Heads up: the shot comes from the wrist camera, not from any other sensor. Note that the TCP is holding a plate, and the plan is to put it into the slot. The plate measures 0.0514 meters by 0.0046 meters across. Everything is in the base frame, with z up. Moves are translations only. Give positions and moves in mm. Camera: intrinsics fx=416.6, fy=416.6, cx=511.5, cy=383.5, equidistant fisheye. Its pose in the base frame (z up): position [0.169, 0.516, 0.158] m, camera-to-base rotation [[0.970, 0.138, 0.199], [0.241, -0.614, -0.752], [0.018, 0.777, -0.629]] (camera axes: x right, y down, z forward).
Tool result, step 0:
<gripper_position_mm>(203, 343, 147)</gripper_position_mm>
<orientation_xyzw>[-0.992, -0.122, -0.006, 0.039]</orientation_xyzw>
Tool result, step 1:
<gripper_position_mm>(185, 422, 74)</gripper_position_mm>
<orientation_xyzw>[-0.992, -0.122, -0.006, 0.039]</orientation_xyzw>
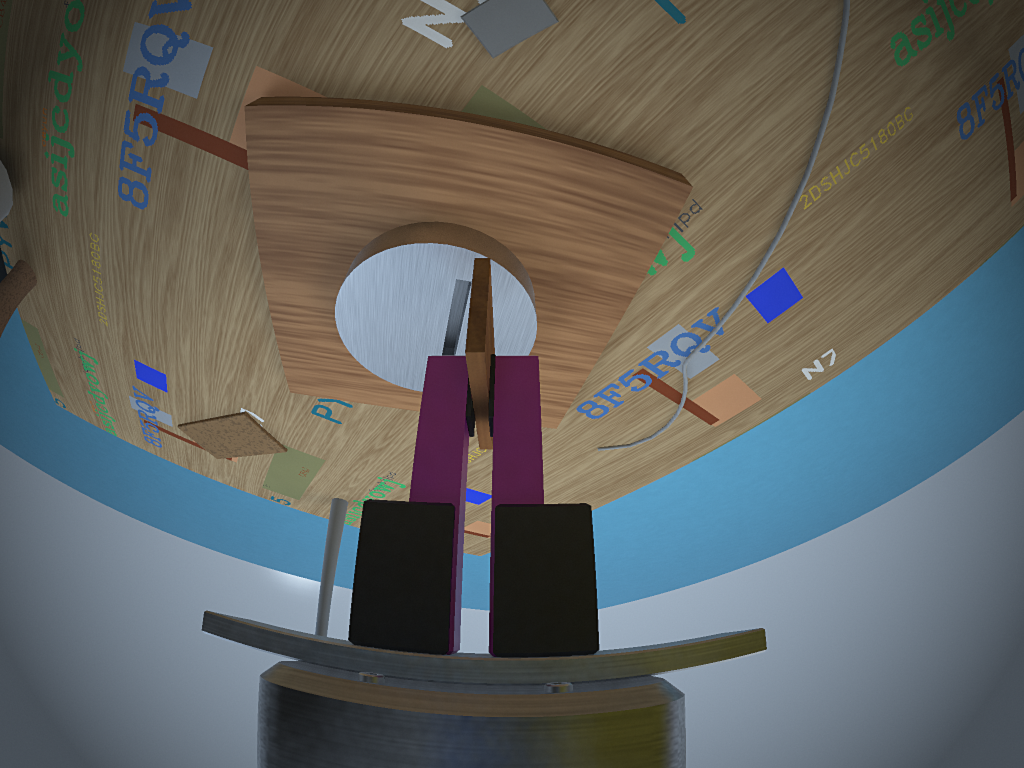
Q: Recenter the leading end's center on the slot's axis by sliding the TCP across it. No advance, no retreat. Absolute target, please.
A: (177, 391, 74)

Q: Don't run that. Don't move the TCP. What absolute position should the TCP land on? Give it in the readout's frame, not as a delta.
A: (185, 422, 74)

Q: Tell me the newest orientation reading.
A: [-0.992, -0.122, -0.006, 0.039]

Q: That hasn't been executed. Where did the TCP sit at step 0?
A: (203, 343, 147)

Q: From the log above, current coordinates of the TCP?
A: (185, 422, 74)
